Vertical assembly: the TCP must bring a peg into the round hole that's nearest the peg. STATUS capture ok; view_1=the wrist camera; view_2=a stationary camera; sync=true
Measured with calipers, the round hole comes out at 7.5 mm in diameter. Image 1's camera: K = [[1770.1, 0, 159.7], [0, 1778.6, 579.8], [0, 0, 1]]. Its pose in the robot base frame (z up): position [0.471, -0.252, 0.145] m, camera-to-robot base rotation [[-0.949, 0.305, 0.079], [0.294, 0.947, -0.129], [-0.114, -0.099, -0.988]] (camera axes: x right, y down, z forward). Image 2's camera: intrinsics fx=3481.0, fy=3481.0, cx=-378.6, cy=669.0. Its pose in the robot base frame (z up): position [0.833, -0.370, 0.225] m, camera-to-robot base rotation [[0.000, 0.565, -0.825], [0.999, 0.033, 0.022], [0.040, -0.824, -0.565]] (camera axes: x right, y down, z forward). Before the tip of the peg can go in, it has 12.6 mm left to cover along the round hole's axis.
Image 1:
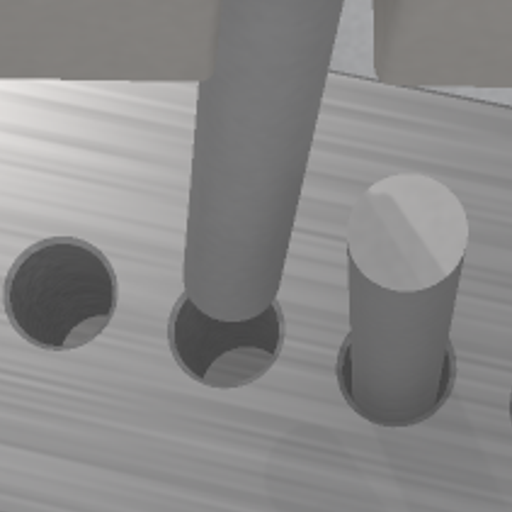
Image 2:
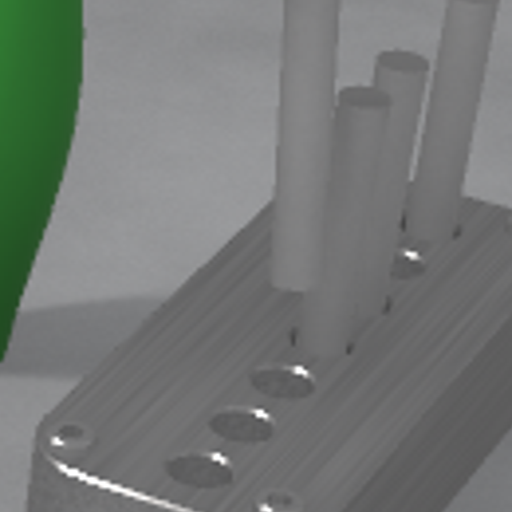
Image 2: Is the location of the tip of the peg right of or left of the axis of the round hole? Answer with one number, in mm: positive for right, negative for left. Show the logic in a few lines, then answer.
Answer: Tip at (296,282), round hole at (283,381)
Gap along the axis ≈ 12.6 mm
Pushed straight in, it lands at (281,375)
Its miss has a component of 3.1 px left
Scale that way ≈ 8.52 px/mm
Offset = 3.1 / 8.52 = 0.4 mm
Answer: -0.4
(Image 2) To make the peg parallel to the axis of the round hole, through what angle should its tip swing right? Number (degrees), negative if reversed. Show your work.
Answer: Tip at (296,282)
30 mm back along its center line: (310,30)
If it were straight, that would be at (336,45)
The difference has a component of 28.5 px left
At about 8.98 px/mm, that's 28.5 / 8.98 = 3.2 mm
Its back end leans asin(3.2 / 30) = 6° that way, so its tip points right
Answer: -6
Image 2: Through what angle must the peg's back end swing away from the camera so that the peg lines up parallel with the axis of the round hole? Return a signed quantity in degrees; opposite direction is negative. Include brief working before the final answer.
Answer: If it were straight, the peg would be seen about 63° from end-on
It's seen about 71° from end-on
Its back end leans 71 - 63 = 8° away from the camera, so its tip points toward the camera
Answer: -8
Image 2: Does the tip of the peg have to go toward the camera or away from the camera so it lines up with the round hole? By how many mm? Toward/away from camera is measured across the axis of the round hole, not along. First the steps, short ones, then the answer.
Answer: Image 2: tip at (296,282), round hole at (283,381)
Image 1: tip at (231,275), round hole at (226,330)
Let g be the gap along the axis, d the offset away from image 2's camera, and s the offset to the right in image 2
s ≈ -0.4 mm
In image 2 it looks 11.7 mm out along the axis: 0.88 g + 0.48 d = 11.7
In image 1 it looks 1.4 mm across the axis (right is positive): 0.97 d - 0.24 s = 1.4
Solving: g = 12.6 mm, d = 1.3 mm
Answer: Toward, 1.3 mm
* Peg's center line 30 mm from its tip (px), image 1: (269,32)
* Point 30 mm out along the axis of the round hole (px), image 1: (183,197)
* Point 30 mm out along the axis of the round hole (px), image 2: (321,152)
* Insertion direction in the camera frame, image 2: [-0.04, 0.82, 0.56]
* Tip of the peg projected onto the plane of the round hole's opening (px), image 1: (245,323)
